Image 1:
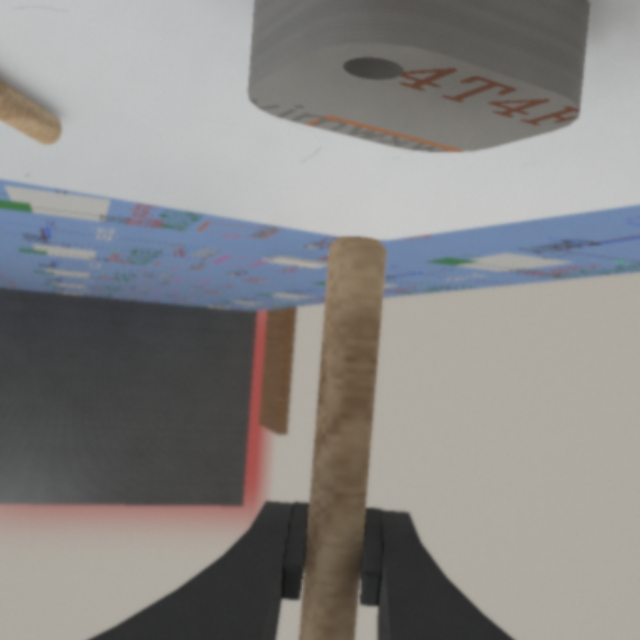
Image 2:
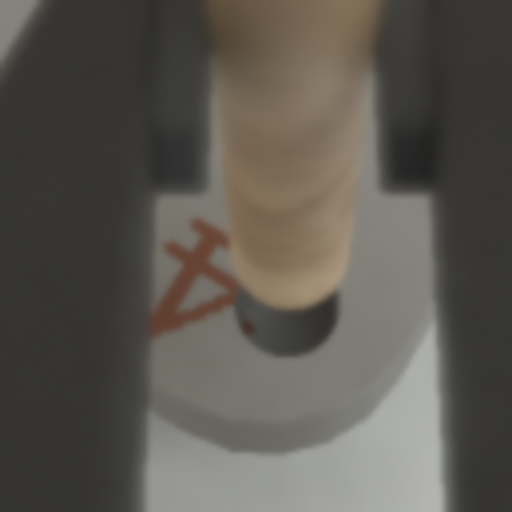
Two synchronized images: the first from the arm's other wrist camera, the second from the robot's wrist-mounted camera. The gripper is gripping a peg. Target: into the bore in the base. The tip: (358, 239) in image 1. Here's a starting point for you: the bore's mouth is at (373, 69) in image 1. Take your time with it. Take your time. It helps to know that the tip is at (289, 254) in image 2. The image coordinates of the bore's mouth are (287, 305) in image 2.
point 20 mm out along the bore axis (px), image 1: (360, 226)
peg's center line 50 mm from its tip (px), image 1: (328, 625)
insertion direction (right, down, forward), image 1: [0.08, -1.00, -0.06]
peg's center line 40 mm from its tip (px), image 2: (293, 21)
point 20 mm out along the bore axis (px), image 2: (288, 231)
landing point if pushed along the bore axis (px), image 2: (288, 332)
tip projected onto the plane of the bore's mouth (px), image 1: (372, 63)
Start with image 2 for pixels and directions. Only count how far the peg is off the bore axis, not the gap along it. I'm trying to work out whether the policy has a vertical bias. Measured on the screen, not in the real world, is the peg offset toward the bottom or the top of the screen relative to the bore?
Bottom
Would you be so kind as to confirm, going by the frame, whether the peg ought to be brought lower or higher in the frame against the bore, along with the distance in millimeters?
Higher, 2 mm
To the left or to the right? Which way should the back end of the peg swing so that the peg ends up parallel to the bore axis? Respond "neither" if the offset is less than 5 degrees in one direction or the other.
neither
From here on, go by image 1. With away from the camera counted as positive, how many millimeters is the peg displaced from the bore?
-2 mm
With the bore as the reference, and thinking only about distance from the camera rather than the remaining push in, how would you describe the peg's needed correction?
Further from the camera
